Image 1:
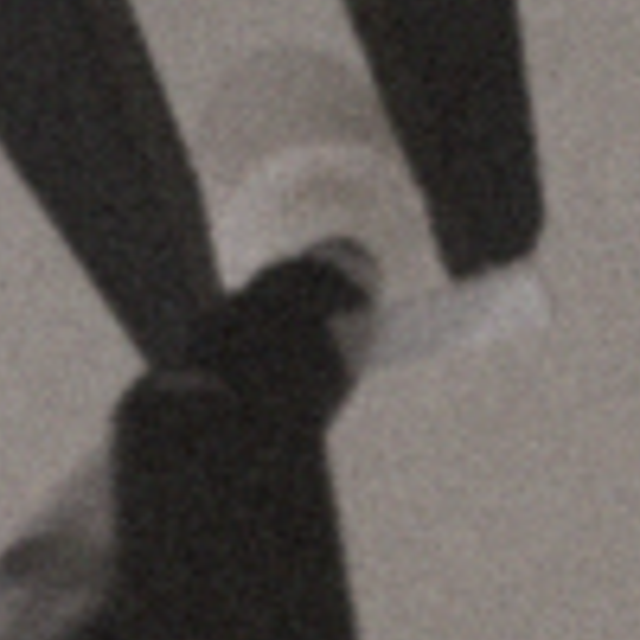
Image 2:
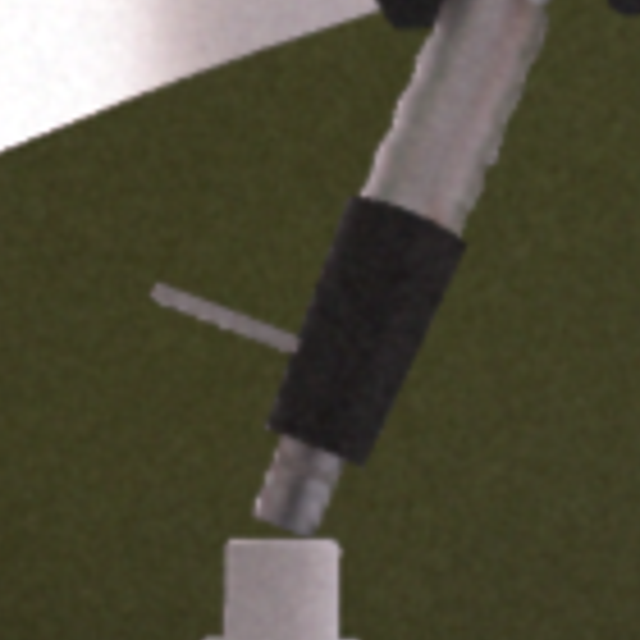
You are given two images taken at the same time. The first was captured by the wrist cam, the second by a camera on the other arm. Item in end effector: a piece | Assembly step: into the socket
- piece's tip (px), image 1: (338,288)
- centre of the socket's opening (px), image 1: (335,283)
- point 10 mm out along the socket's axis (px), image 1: (357,349)
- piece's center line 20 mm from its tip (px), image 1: (202,449)
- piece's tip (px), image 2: (282,526)
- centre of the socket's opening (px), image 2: (283,539)
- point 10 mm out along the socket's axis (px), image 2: (286,378)
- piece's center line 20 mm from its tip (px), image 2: (405,228)
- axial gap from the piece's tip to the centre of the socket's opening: 1 mm
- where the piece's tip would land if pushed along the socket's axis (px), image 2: (282,539)
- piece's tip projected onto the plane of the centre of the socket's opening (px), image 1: (336,282)
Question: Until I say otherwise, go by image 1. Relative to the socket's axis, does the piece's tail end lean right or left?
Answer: left
